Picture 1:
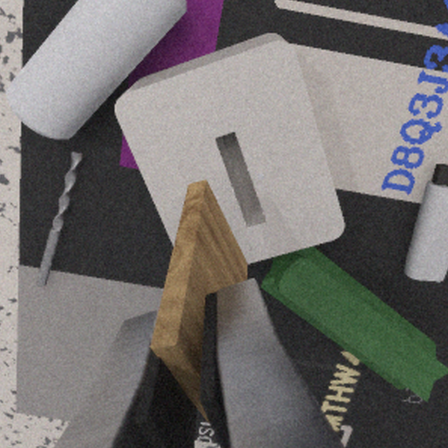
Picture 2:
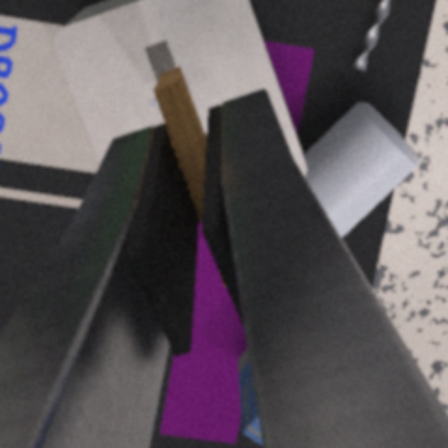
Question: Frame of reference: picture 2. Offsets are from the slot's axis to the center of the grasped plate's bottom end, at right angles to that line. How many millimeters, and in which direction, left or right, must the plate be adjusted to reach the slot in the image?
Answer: 6 mm, left
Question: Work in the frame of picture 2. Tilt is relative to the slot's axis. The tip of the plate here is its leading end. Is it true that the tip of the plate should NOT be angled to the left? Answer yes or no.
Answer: yes
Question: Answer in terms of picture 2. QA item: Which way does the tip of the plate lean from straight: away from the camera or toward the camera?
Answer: The tip leans 15° away from the camera.
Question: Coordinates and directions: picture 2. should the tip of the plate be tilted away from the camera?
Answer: no
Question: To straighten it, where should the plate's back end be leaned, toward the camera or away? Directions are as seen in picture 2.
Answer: It should be leaned away from the camera.
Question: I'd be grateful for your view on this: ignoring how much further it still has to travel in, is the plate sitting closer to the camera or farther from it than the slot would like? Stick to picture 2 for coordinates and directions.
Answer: closer
